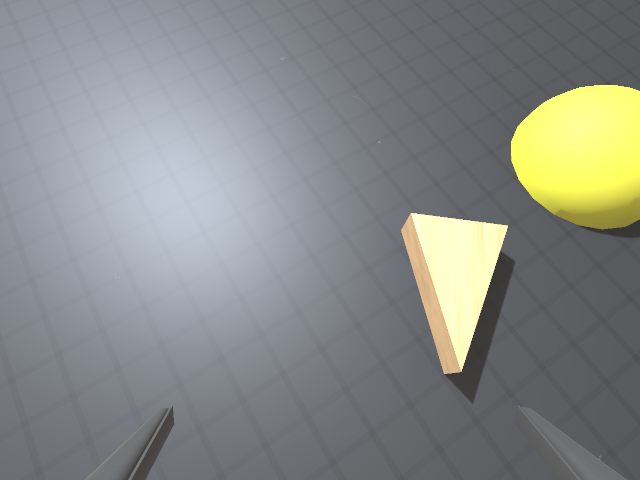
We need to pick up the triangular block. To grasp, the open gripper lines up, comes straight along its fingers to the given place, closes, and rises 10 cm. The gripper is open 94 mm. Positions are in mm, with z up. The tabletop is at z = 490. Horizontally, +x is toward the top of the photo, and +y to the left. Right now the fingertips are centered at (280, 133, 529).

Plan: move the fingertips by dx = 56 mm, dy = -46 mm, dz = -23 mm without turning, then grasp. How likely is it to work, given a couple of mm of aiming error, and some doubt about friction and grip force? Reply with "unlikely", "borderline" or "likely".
borderline
